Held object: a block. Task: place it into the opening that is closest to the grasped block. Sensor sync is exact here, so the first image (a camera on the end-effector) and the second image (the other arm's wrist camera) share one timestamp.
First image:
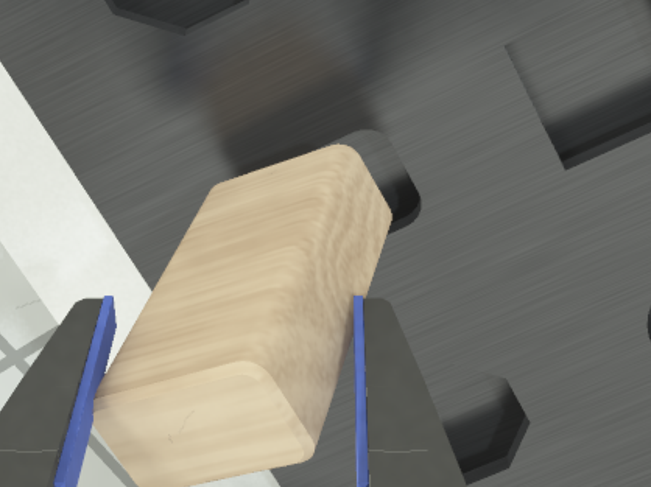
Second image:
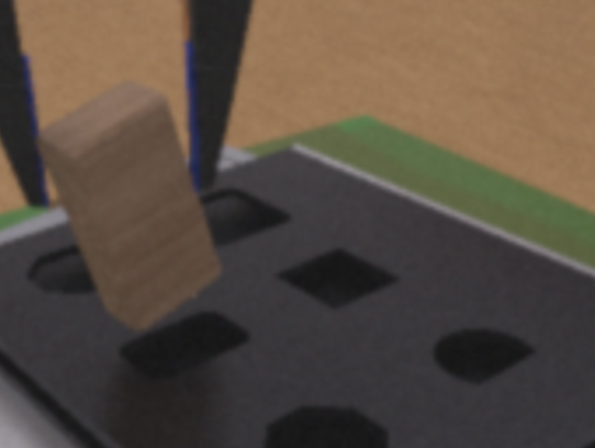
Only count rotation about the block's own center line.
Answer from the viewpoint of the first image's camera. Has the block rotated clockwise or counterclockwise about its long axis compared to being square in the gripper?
Counterclockwise
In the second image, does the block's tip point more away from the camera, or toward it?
Away
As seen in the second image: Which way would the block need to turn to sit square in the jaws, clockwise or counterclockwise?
Clockwise
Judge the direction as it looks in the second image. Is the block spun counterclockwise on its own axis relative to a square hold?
Yes
